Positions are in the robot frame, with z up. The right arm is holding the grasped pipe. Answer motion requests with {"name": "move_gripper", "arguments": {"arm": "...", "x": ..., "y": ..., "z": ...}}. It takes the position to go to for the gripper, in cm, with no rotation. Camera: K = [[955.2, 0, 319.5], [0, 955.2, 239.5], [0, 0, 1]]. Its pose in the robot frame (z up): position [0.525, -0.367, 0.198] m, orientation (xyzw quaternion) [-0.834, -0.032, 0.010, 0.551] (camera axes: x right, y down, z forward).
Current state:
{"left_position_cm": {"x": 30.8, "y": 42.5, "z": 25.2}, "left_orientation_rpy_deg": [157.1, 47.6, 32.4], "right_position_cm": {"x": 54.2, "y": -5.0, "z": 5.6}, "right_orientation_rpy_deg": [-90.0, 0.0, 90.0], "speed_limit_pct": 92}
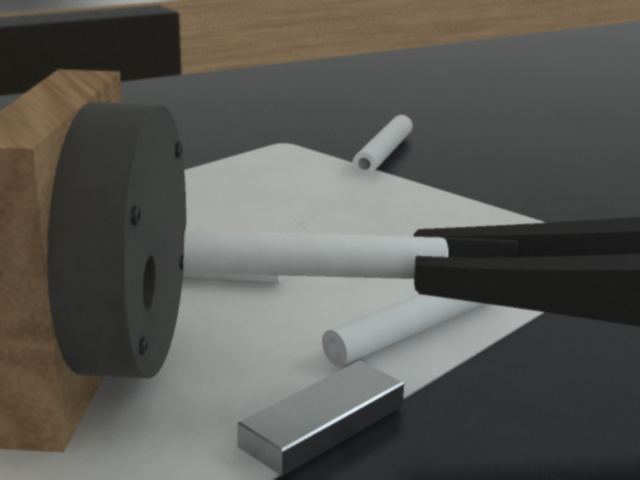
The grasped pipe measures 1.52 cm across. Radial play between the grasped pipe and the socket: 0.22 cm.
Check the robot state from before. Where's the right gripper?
{"x": 54.2, "y": -5.0, "z": 5.6}
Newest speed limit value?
92%
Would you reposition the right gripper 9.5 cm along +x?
{"name": "move_gripper", "arguments": {"arm": "right", "x": 63.7, "y": -5.0, "z": 5.6}}
